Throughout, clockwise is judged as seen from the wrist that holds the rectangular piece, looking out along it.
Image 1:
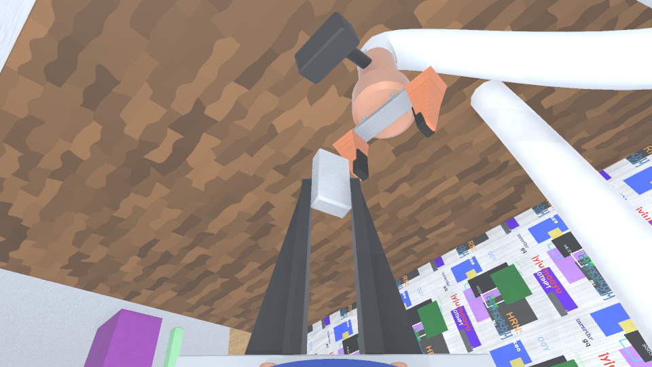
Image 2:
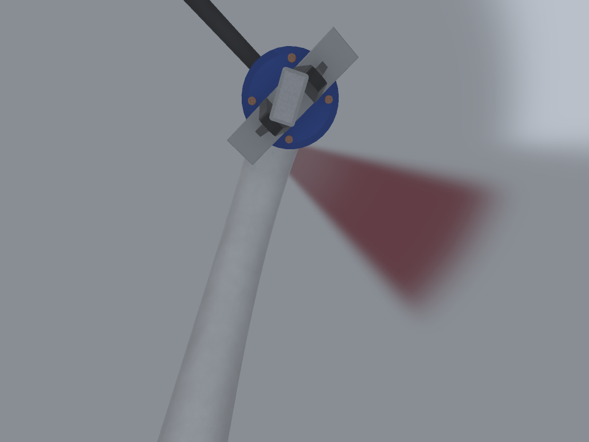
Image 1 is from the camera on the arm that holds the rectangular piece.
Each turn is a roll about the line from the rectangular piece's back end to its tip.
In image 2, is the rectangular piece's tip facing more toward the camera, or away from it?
toward
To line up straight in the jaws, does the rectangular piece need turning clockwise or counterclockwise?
counterclockwise
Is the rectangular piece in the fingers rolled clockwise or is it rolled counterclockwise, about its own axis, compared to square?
clockwise
